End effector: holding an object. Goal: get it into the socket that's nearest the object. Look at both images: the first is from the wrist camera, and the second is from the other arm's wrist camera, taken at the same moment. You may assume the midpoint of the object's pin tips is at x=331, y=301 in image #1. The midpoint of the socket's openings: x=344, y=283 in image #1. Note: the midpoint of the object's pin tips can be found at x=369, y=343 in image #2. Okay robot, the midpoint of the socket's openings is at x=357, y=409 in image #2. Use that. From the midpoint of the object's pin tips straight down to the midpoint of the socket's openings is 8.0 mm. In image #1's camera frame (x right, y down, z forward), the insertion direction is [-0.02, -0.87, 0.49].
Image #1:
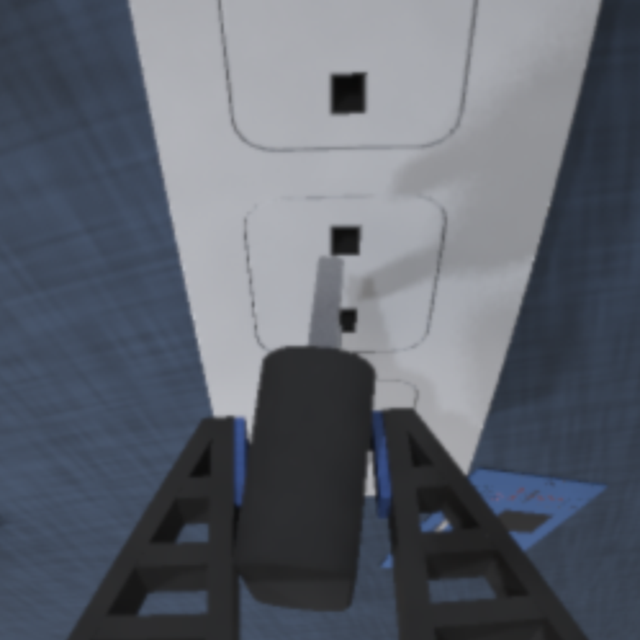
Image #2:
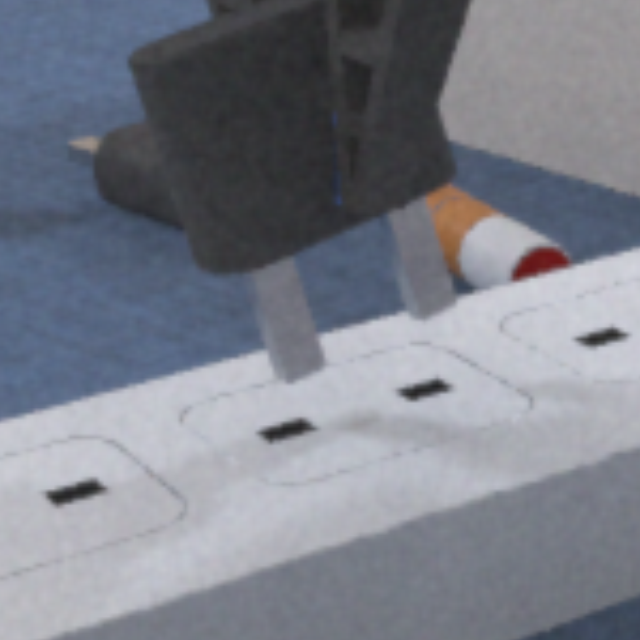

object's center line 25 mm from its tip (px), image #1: x=315, y=435
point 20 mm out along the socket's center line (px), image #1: x=352, y=371
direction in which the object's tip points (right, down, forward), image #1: [0.12, -0.94, 0.32]
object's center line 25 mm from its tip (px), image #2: x=317, y=180
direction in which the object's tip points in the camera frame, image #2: [0.27, 0.94, 0.22]
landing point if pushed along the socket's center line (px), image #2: x=373, y=395
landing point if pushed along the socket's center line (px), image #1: x=328, y=268
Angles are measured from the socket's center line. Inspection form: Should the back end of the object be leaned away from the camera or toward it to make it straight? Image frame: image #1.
The back end should be leaned 9° toward the camera.
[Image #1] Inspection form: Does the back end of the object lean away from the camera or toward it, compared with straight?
The back end leans 9° away from the camera.
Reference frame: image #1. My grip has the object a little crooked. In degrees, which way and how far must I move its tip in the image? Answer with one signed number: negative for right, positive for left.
9°
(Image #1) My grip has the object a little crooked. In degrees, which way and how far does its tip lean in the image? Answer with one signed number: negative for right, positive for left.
-9°
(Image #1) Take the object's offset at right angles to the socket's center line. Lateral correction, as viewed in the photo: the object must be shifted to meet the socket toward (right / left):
Right
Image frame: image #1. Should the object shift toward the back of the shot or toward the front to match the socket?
Toward the back
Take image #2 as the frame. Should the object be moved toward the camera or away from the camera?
toward the camera
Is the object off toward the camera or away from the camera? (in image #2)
away from the camera
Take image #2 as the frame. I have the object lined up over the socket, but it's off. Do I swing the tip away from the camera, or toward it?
Away from the camera.
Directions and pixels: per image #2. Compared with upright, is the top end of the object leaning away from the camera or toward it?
away
